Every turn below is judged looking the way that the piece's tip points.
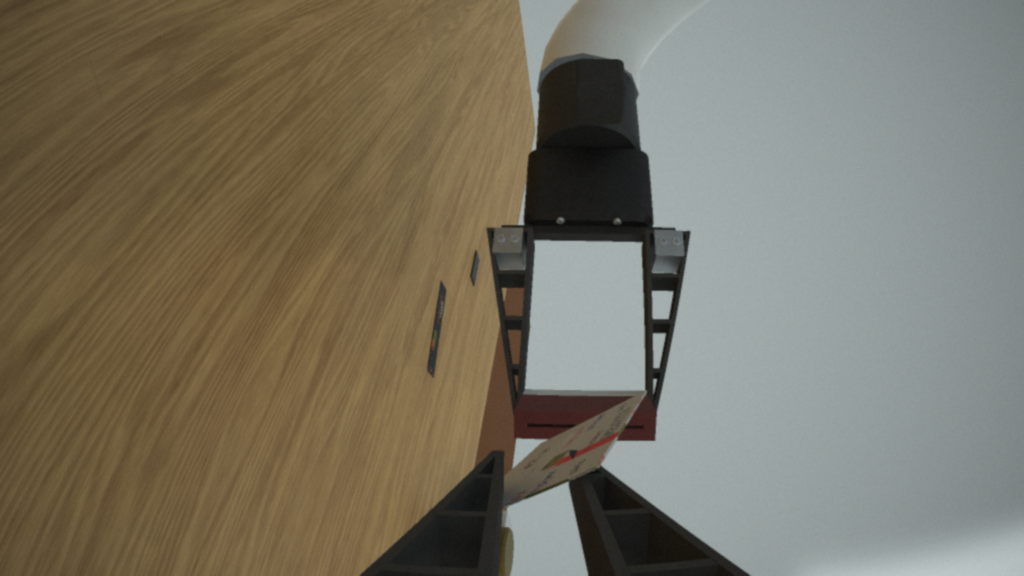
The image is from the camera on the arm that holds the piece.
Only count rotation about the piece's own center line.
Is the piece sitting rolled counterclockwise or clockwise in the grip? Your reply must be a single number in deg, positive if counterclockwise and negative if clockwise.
32
